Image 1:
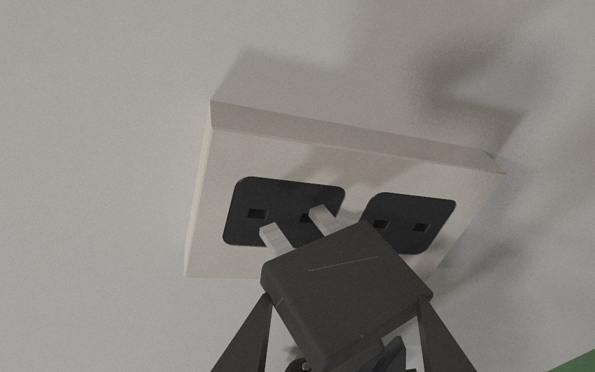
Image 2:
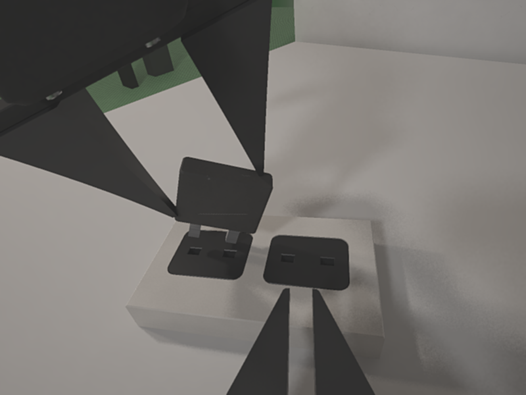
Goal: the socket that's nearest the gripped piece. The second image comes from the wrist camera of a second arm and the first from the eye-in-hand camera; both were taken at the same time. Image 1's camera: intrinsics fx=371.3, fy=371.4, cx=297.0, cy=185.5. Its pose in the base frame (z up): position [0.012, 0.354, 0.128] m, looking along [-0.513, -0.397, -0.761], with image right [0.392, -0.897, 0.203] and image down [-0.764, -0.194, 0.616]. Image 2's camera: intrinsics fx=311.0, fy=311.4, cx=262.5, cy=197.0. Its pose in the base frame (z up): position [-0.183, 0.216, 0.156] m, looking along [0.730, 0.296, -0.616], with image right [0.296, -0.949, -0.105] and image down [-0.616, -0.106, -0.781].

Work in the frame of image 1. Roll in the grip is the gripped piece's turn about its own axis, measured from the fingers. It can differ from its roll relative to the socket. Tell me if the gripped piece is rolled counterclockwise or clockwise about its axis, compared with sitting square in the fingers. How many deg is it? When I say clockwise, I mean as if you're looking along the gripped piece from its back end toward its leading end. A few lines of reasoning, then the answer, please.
Across its leading end, its midline runs from (258, 230) to (321, 206)
Square in the fingers, that would run from (259, 236) to (322, 200)
So it's rolled about 16° clockwise
=> 16 deg clockwise

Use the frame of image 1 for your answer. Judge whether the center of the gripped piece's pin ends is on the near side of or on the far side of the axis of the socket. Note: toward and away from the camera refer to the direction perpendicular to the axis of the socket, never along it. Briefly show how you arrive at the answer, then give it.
Image 1: leading end at (291, 217), socket at (284, 216)
Image 2: leading end at (212, 237), socket at (211, 252)
Let g be the gap along the axis, d the offset away from image 1's camera, and s the offset to the right in image 1
s ≈ 2.7 mm
In image 1 it looks 1.1 mm out along the axis: 0.7 g + 0.71 d - 0.01 s = 1.1
In image 2 it looks 8.0 mm out along the axis: 0.7 g - 0.71 d - 0.05 s = 8.0
Solving: g = 6.6 mm, d = -4.9 mm
=> near side

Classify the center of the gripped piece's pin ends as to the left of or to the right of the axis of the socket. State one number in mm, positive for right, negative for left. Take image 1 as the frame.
+2.7

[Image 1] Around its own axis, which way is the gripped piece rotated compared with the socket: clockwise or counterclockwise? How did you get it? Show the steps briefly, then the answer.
Across its leading end, its midline runs from (258, 230) to (321, 206)
Matched to the socket, that would run from (260, 225) to (319, 211)
So it's rolled about 12° counterclockwise
=> counterclockwise

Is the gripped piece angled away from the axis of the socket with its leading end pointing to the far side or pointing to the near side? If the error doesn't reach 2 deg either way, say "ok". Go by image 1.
near side
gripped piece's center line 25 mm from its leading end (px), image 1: (328, 267)
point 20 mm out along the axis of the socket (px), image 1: (293, 254)
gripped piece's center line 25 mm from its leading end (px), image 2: (219, 209)
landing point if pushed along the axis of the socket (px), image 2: (214, 245)
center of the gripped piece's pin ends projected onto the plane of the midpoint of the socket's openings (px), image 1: (288, 206)

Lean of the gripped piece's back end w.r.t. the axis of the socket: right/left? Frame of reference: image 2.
right

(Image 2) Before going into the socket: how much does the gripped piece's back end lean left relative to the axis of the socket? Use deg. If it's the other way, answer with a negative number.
-18
